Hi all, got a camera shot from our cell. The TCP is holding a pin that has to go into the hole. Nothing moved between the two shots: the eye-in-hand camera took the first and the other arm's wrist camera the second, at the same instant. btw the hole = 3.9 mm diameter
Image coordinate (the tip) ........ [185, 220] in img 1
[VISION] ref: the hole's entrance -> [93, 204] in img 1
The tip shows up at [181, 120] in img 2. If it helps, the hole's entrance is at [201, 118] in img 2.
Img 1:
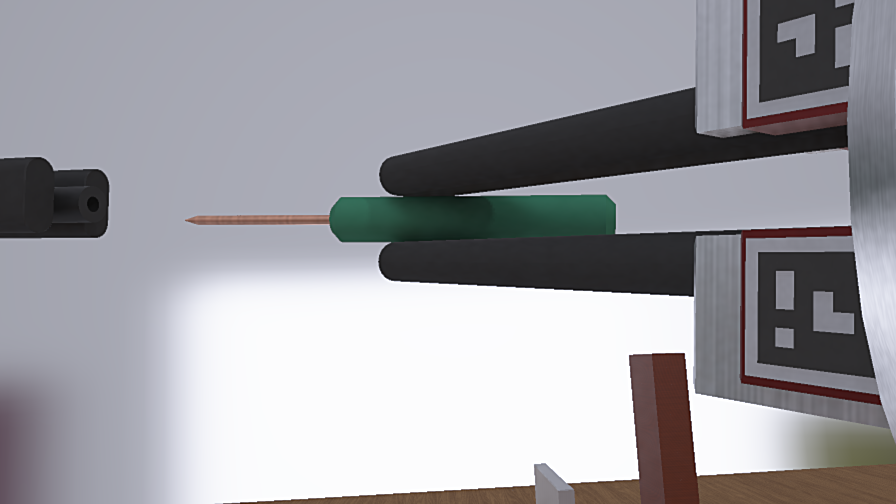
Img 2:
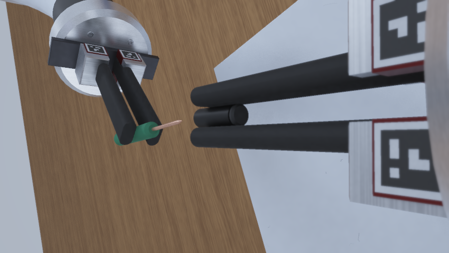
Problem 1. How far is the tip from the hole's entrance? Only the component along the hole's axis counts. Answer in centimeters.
2.8 cm
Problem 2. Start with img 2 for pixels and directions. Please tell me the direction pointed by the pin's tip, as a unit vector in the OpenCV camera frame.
[0.58, -0.12, -0.81]
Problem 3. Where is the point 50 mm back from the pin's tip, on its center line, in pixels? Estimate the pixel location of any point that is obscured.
[145, 131]
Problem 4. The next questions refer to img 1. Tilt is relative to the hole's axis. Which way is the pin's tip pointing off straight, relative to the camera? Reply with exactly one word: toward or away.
toward
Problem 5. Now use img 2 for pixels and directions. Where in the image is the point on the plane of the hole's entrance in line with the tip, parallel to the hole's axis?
[209, 118]
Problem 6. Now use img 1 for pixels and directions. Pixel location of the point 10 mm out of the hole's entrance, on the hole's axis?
[125, 203]
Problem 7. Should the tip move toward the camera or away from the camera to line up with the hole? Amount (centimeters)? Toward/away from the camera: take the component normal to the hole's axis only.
away, 0.1 cm
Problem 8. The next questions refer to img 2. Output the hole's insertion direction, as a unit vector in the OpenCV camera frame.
[0.58, -0.02, -0.81]
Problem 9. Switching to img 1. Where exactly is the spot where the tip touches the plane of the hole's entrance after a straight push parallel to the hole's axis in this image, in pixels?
[92, 221]
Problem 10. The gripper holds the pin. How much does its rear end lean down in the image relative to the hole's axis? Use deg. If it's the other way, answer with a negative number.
+1
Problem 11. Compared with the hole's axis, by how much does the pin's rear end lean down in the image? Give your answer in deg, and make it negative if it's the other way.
+1
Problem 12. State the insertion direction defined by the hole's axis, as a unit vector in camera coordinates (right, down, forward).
[-0.96, -0.01, 0.29]
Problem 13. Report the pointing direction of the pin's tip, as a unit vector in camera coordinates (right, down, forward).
[-0.98, -0.01, 0.20]
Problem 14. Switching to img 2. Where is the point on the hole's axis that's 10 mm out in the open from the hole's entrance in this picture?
[191, 119]
